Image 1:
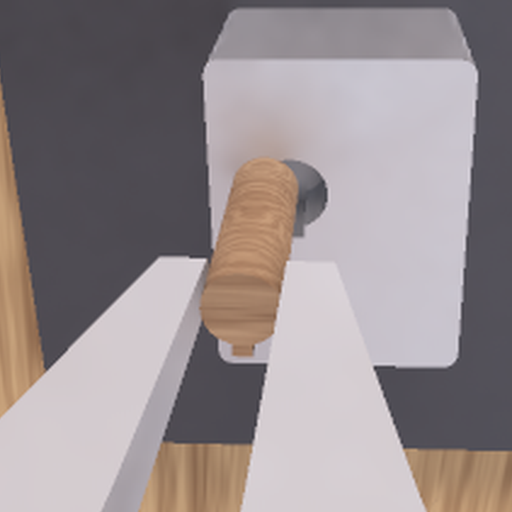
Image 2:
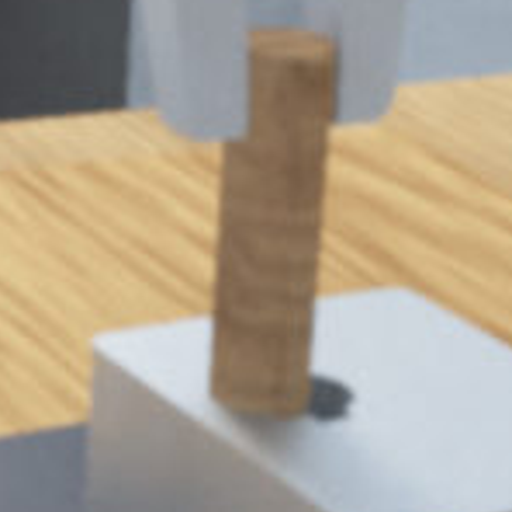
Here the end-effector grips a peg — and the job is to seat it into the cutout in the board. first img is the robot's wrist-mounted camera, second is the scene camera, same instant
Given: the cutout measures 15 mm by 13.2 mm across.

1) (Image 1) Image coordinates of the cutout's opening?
(290,194)
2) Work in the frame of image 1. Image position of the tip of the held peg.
(265,188)
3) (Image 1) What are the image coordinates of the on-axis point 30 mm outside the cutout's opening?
(278,280)
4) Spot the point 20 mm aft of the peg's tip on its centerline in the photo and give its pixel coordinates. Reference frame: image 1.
(254,241)
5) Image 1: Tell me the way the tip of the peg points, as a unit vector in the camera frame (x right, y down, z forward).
[0.06, -0.44, 0.90]
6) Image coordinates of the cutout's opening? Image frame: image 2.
(297,393)
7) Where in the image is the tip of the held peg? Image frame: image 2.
(258,393)
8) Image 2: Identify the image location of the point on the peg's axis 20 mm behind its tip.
(269,224)
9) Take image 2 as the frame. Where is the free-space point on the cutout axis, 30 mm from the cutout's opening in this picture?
(316,136)
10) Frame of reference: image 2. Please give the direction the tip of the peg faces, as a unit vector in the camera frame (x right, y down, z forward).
[-0.05, 0.93, 0.37]
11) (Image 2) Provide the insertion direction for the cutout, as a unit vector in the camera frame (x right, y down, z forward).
[-0.05, 0.93, 0.37]
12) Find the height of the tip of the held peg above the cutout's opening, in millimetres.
0.2
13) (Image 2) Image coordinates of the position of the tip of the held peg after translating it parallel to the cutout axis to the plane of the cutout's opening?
(258,394)
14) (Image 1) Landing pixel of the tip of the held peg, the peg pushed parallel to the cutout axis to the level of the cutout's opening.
(265,187)
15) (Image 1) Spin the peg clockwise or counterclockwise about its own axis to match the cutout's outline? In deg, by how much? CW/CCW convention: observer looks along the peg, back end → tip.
1 deg counterclockwise
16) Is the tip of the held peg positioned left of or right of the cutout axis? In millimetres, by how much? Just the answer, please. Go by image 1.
4.5 mm left
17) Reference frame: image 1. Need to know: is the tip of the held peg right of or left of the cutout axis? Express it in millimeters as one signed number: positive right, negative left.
-4.5
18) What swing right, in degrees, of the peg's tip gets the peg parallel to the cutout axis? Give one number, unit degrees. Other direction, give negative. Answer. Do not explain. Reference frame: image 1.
0
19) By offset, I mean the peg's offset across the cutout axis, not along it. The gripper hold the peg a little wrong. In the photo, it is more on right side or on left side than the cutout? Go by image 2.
Left side
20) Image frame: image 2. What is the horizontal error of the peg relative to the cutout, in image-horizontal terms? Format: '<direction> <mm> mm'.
left 4.4 mm
